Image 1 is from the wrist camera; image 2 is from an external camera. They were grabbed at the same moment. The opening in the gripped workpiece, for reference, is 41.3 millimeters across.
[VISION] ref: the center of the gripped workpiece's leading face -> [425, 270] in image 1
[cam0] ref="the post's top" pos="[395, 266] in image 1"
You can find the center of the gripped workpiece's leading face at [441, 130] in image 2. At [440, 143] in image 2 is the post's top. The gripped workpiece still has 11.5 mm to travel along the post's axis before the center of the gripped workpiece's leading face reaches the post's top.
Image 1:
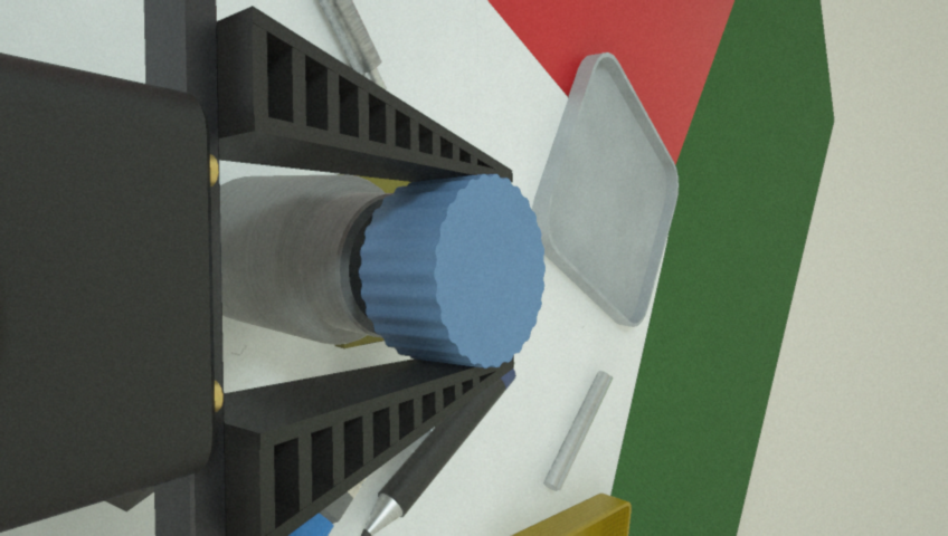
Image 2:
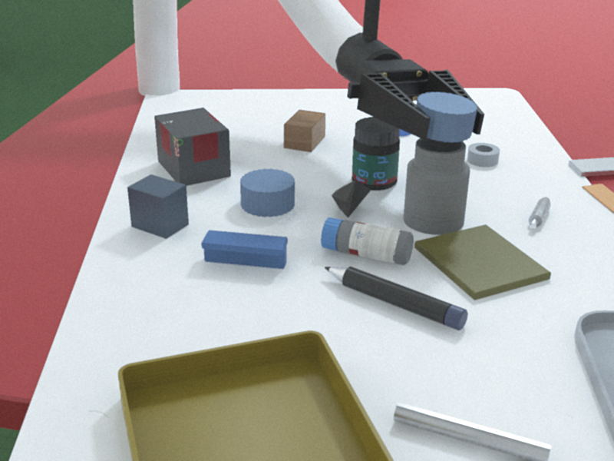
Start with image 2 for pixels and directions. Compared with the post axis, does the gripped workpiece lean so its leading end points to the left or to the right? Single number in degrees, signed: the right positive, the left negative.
-5
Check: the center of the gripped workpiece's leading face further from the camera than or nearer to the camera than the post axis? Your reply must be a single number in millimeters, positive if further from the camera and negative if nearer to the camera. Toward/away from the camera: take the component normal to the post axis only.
0.2
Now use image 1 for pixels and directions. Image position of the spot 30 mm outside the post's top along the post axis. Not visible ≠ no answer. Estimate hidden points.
[480, 276]
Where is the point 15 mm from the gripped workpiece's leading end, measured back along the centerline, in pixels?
[470, 270]
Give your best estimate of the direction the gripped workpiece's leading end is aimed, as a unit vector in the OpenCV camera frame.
[-0.80, -0.01, 0.60]
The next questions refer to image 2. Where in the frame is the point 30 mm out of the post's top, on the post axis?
[444, 108]
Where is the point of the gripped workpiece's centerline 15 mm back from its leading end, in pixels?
[445, 112]
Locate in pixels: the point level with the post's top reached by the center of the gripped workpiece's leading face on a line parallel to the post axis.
[440, 143]
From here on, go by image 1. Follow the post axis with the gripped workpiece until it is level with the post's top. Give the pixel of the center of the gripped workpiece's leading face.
[395, 266]
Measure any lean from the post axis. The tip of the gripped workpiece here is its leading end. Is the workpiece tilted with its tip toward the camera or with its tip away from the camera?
It's tilted 2° with its tip toward the camera.
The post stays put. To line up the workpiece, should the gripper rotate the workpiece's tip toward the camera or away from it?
Rotate the tip 2° away from the camera.
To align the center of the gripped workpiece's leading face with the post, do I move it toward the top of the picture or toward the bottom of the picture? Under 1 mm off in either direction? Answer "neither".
neither
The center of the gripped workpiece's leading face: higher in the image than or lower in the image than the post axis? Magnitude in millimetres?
0.1 mm lower
